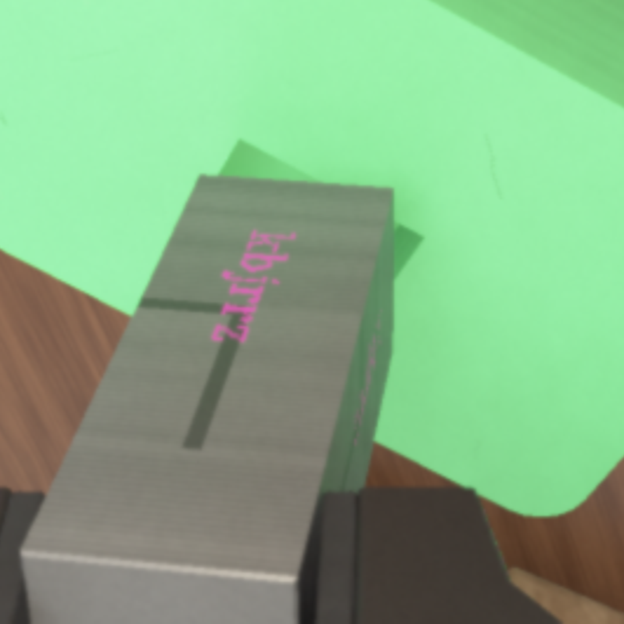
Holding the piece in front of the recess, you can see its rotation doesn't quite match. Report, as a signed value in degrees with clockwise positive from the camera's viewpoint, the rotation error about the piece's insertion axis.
-28 degrees
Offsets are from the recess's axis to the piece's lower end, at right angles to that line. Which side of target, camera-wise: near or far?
Near.
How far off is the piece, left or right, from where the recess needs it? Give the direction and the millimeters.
1.2 mm right
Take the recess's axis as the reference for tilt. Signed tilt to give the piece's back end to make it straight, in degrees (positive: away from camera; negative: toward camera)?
+4°
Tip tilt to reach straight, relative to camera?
4° toward the camera.
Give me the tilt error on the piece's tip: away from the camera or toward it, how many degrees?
Away from the camera, 4°
